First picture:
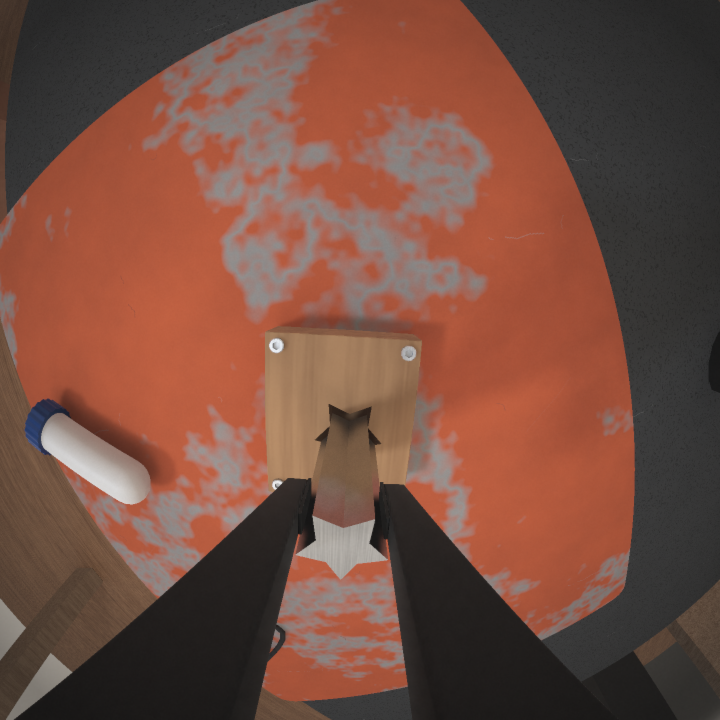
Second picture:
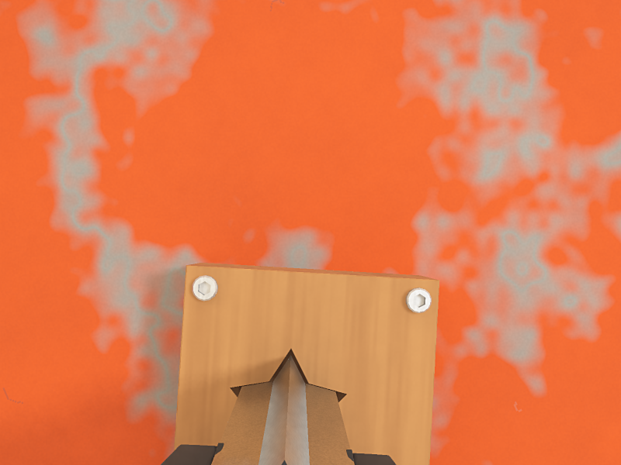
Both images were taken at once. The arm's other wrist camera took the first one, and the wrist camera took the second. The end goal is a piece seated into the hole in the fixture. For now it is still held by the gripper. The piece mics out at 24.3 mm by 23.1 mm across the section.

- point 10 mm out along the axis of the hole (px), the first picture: (348, 441)
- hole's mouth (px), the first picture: (348, 432)
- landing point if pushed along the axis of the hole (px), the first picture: (348, 435)
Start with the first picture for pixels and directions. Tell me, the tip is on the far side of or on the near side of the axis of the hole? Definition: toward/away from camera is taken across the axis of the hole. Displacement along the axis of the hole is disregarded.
far side
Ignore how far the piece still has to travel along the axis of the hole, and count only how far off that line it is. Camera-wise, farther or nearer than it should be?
Farther
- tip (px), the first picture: (348, 435)
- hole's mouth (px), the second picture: (287, 409)
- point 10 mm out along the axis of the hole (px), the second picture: (286, 421)
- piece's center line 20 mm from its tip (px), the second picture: (286, 429)
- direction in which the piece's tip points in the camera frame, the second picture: [-0.02, 0.02, 1.00]
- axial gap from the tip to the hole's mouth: 0.2 mm
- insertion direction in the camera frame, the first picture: [-0.01, -0.19, 0.98]
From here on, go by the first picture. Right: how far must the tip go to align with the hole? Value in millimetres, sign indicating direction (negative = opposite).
0.0
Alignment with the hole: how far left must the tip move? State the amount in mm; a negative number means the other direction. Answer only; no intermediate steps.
0.0
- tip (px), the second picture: (287, 404)
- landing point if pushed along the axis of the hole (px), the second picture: (287, 404)
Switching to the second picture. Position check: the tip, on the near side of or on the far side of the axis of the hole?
near side
